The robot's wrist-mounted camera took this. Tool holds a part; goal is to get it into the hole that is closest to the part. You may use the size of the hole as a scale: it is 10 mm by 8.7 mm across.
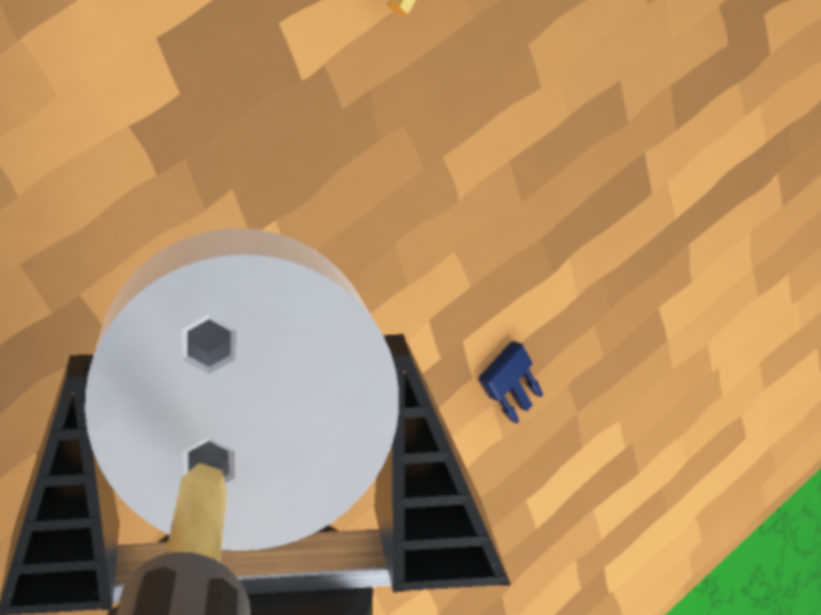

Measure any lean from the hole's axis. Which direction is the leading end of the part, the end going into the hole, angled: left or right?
right
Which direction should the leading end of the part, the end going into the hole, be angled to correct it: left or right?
left
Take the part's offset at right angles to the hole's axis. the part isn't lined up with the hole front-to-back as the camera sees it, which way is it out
back, away from the camera
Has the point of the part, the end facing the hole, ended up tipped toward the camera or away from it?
Away from it
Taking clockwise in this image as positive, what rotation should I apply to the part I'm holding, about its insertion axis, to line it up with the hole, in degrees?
+12°
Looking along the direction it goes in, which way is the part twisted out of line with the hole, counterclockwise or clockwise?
It's twisted 12° counterclockwise out of line.
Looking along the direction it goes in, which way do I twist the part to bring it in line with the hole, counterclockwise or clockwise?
Twist it 12° clockwise.
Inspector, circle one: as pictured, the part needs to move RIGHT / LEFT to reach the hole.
Right
